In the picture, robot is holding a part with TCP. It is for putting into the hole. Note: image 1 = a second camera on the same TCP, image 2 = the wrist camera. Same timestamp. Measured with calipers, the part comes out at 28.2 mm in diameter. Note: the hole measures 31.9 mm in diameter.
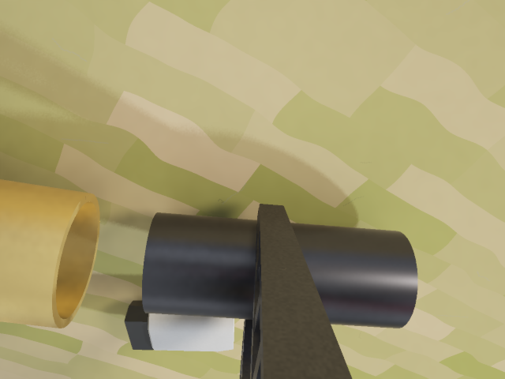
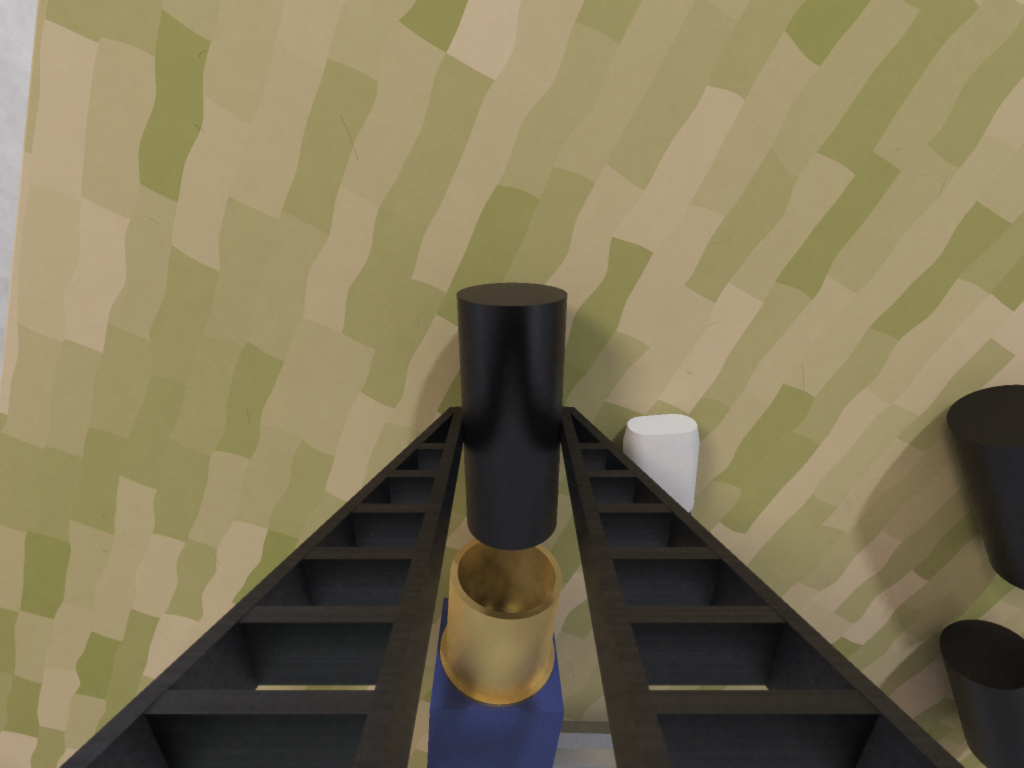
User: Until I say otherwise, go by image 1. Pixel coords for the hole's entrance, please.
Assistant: (79, 258)

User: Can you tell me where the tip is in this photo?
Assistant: (153, 261)

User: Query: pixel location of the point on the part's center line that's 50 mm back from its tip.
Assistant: (325, 273)

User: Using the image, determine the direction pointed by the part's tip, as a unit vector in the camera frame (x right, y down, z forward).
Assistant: [-0.99, -0.08, -0.06]

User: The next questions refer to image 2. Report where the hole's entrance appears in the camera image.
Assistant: (506, 571)

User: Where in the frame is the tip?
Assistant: (512, 518)

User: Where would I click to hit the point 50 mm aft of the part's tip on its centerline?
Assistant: (512, 369)

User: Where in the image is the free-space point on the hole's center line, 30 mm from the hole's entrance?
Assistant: (516, 495)

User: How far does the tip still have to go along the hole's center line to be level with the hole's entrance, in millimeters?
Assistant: 20 mm

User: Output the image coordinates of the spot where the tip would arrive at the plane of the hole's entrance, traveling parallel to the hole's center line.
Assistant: (506, 566)

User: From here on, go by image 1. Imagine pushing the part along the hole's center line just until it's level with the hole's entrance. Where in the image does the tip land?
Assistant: (82, 251)

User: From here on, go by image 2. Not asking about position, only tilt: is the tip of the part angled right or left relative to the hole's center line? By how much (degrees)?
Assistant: right, 6°

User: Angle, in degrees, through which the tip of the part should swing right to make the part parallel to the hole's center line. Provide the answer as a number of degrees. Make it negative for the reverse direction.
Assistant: -6

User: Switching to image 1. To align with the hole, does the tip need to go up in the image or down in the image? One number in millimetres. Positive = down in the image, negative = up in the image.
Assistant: 2

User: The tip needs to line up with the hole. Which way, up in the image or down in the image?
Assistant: down
